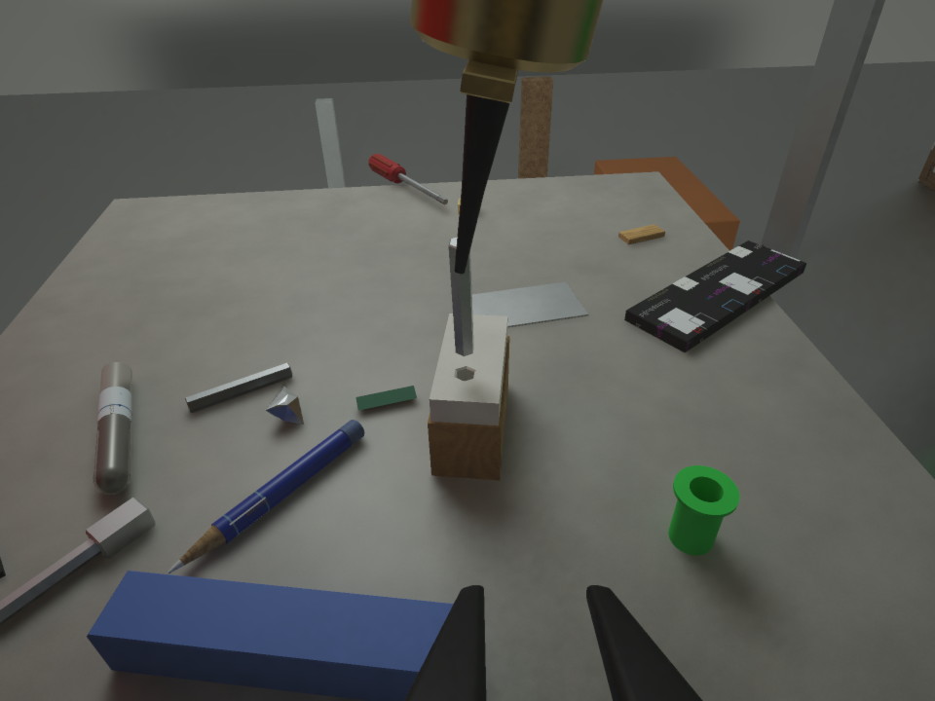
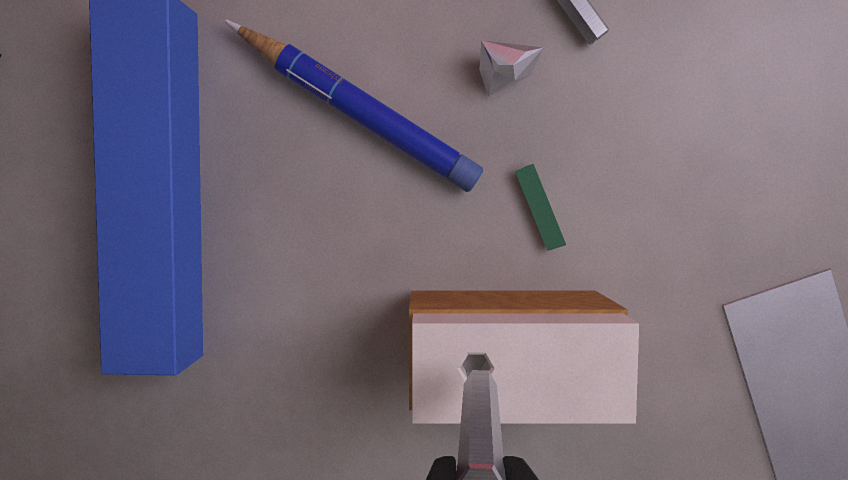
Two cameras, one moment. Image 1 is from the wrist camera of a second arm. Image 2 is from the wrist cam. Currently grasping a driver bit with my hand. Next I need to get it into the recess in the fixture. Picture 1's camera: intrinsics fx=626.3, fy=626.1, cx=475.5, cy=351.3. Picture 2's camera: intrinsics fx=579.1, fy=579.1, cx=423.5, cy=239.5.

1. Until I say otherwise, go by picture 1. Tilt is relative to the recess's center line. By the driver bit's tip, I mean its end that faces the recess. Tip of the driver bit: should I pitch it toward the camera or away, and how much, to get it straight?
Toward, 5°
